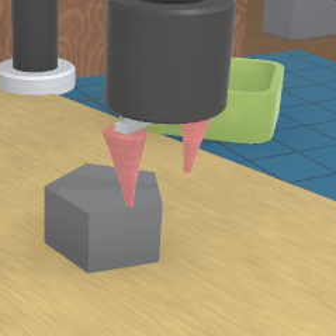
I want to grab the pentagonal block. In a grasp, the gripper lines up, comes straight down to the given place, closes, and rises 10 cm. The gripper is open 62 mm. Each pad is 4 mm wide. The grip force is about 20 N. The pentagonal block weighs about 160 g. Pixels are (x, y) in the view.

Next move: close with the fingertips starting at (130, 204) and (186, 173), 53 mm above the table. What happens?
The fingers miss it, and close on air.
